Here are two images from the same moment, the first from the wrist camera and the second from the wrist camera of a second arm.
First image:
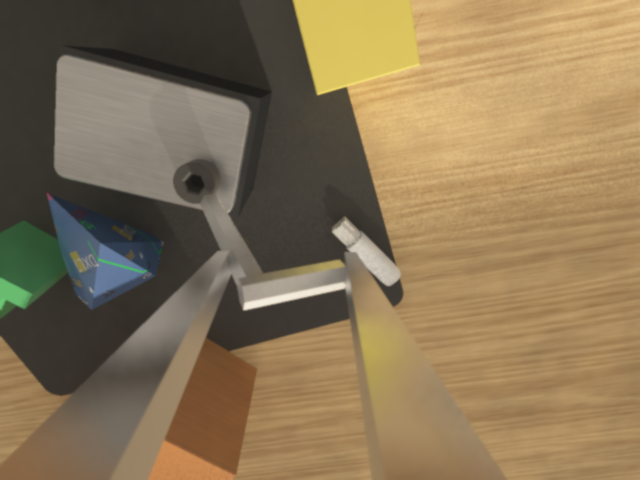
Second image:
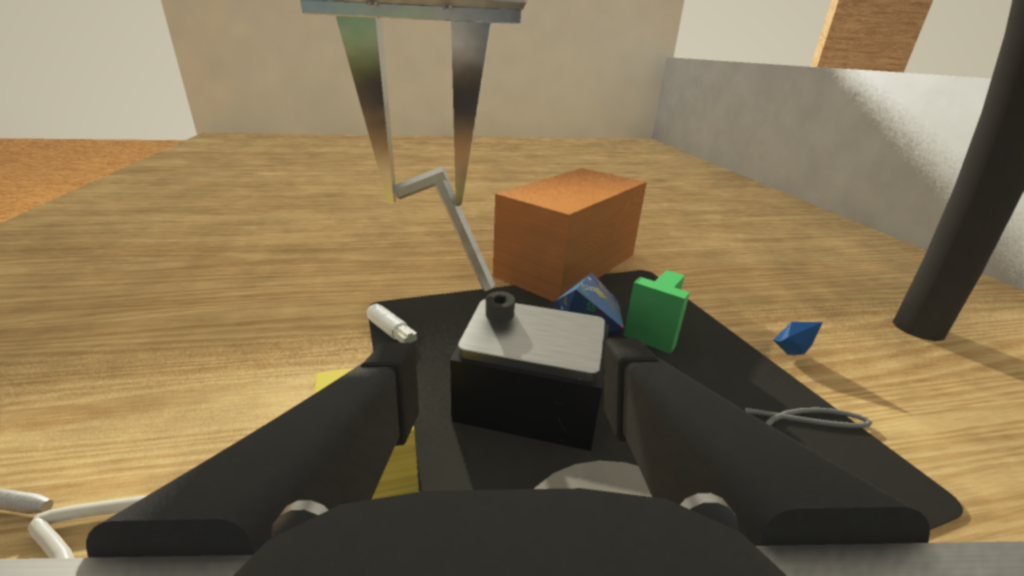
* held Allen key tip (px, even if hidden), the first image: (210, 202)
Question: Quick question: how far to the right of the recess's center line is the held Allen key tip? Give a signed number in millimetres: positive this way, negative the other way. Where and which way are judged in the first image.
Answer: 7.3
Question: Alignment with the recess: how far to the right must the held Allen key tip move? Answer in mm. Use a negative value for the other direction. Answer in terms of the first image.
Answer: -7.3
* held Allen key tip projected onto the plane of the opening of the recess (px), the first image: (212, 200)
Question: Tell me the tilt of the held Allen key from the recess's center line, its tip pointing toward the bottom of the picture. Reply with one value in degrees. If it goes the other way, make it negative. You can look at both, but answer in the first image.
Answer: -6
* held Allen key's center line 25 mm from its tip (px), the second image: (473, 254)
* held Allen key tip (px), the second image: (489, 287)
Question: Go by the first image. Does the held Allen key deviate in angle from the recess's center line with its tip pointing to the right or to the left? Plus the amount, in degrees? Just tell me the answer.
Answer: 22° left
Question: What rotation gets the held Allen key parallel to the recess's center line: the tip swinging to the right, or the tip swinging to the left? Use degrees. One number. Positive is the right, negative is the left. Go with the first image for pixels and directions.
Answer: 22
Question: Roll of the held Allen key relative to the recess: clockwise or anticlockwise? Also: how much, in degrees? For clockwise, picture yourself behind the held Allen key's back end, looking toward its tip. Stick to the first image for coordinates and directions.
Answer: 14° anticlockwise
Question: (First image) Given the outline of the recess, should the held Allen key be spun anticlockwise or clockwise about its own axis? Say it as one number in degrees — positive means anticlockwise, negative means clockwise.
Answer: -14
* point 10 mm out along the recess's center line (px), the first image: (187, 188)
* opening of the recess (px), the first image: (194, 183)
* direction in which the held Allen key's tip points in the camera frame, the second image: [0.36, 0.83, 0.42]
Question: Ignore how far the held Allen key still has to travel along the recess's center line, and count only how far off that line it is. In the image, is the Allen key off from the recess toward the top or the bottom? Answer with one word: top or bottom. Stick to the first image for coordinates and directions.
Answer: bottom
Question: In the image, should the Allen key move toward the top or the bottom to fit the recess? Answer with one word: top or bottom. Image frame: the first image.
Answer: top
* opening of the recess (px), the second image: (500, 299)
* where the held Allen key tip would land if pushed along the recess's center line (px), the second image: (489, 292)
